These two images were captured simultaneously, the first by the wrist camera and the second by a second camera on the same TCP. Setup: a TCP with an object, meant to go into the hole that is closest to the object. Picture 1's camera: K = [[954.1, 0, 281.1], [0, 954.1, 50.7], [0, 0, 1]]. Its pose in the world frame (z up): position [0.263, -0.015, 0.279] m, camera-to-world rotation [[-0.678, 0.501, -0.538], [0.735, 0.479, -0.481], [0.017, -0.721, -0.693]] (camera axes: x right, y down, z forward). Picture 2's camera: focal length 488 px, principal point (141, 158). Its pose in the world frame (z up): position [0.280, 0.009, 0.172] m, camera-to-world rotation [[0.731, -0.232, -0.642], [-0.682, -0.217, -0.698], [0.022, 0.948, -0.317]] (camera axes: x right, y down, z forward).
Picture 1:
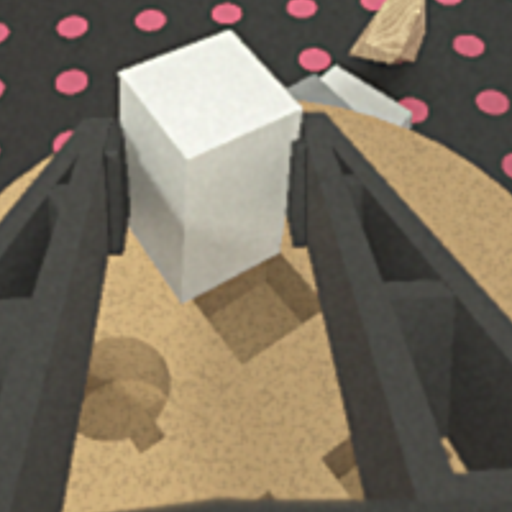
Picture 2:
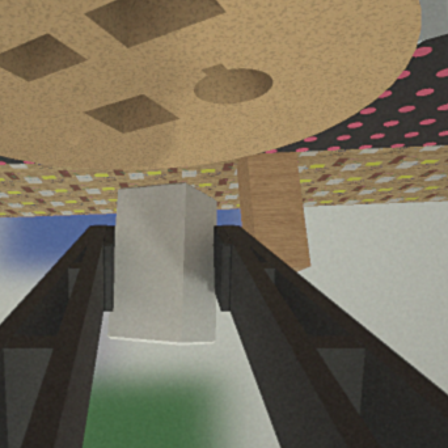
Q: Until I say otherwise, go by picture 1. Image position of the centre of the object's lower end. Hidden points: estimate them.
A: (201, 238)

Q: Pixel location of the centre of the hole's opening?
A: (254, 296)

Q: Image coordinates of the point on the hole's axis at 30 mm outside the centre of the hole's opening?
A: (254, 202)

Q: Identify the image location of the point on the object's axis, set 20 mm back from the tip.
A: (205, 163)

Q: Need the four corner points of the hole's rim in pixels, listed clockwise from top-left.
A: (181, 287), (266, 235), (328, 306), (242, 365)

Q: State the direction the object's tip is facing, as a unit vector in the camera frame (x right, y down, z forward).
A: [-0.09, 0.73, 0.68]

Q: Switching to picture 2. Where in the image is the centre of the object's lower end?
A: (168, 193)

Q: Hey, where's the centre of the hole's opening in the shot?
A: (132, 115)

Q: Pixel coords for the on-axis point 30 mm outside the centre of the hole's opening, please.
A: (134, 217)

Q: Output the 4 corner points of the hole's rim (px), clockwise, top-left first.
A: (82, 112), (143, 93), (180, 118), (123, 133)

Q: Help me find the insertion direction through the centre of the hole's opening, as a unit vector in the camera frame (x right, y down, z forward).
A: [-0.02, -0.95, 0.32]

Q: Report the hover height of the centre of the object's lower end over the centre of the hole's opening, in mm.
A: 24.1 mm

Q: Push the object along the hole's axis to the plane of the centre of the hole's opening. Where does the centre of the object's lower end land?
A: (165, 111)

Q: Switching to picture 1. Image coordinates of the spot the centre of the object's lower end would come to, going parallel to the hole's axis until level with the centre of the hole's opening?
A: (206, 311)

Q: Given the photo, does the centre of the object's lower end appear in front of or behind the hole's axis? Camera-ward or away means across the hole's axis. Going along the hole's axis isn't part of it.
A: in front

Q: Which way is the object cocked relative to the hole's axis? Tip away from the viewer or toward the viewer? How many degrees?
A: toward, 1 degree

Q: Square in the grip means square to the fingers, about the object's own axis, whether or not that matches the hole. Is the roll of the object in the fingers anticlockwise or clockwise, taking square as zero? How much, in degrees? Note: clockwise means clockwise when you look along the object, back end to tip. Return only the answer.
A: anticlockwise, 31 degrees

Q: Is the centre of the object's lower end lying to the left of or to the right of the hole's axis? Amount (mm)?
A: left, 9.4 mm

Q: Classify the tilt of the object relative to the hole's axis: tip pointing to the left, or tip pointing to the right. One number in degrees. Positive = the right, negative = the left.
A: -5

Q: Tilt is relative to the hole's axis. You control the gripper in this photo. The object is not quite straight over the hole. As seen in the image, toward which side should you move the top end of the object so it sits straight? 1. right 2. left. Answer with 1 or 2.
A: 2

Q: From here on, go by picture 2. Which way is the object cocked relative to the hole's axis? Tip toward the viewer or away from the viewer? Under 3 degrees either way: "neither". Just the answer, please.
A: neither
